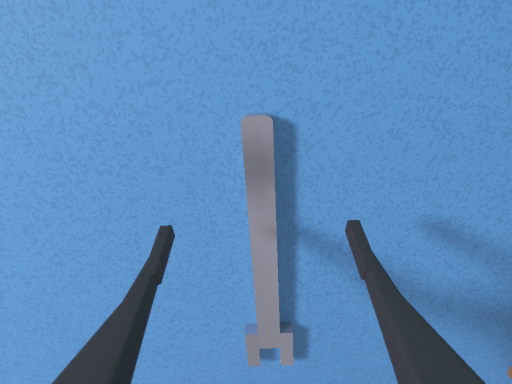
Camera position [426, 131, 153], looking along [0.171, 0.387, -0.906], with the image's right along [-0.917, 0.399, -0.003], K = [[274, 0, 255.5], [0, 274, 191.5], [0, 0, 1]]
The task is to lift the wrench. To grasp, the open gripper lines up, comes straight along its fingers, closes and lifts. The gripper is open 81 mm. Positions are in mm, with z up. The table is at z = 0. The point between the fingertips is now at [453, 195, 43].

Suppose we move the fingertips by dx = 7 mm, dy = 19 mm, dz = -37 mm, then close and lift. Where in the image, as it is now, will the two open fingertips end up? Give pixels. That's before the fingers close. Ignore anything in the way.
[196, 225] and [326, 221]

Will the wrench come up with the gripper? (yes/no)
yes

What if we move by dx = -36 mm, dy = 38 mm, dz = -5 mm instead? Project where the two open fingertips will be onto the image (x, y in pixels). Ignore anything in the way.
[274, 258] and [431, 254]

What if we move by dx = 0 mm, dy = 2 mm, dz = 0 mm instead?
[176, 234] and [347, 229]

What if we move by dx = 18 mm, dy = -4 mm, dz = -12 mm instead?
[145, 223] and [301, 219]

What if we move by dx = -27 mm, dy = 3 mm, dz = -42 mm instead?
[235, 180] and [371, 176]
